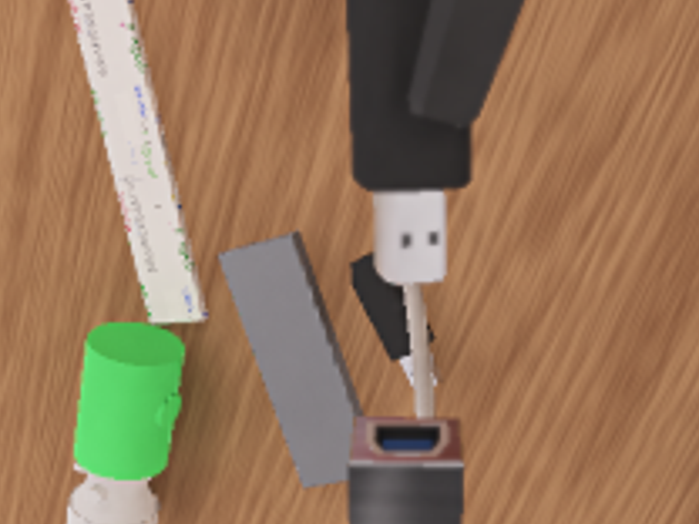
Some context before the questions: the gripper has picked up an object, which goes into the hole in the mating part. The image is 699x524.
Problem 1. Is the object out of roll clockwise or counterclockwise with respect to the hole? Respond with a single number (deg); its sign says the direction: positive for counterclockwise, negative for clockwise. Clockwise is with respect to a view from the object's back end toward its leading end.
15
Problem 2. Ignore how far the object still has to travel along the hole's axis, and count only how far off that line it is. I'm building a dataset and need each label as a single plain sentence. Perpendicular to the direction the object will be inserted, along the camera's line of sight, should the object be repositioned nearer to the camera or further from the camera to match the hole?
It should be repositioned nearer to the camera.
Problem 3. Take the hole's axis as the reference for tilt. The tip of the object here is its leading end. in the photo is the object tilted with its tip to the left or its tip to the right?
right
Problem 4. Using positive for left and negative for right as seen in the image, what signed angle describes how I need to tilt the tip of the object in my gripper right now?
2°
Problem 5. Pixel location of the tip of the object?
(413, 277)
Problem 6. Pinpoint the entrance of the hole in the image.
(407, 438)
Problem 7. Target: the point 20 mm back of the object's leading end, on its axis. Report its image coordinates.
(410, 117)
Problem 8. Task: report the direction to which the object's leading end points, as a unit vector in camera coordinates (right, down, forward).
[0.01, 0.94, 0.33]
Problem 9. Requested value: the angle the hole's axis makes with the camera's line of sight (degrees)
64
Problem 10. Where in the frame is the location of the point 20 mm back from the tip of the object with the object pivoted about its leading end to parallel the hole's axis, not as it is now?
(416, 119)
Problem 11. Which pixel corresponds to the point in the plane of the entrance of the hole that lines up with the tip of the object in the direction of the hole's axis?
(410, 426)
